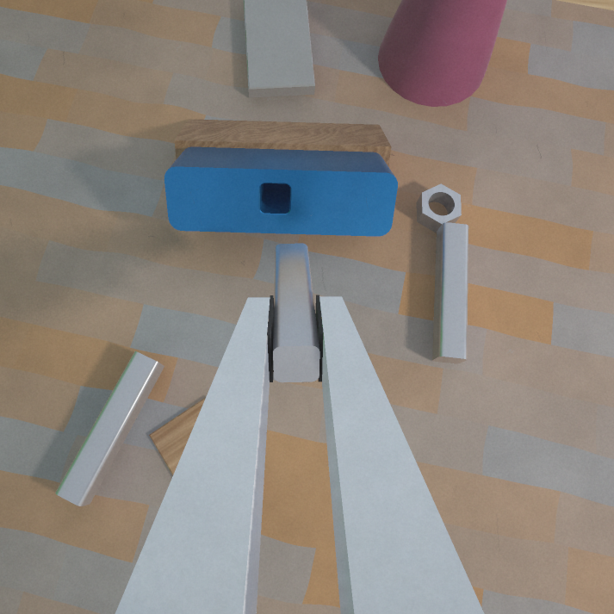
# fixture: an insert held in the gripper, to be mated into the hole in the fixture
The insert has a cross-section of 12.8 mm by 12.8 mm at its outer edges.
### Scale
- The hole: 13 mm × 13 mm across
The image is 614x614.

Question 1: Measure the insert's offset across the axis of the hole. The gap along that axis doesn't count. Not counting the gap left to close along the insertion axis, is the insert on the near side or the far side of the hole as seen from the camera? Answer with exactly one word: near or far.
far
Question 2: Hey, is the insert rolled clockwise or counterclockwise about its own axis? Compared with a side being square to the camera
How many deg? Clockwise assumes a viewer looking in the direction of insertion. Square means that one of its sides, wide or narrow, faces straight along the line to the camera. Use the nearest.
1.6° clockwise
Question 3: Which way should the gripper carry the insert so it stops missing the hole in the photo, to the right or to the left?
It should carry it to the left.
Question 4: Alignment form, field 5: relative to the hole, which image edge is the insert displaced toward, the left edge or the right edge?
Right edge
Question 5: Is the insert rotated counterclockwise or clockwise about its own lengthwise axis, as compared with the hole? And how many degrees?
2.6° counterclockwise
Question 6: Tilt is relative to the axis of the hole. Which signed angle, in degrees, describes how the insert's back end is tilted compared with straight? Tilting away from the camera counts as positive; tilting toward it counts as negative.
+1.7°
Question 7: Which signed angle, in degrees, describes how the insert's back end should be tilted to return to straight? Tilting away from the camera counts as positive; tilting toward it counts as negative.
-1.7°
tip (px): (291, 258)
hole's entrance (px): (275, 199)
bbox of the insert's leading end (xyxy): [274, 243, 308, 273]
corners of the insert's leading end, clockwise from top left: (274, 243), (308, 243), (307, 272), (275, 273)
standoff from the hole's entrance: 28.3 mm
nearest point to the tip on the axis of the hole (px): (272, 222)
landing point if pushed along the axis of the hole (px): (291, 231)
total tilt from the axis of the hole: 2.1°
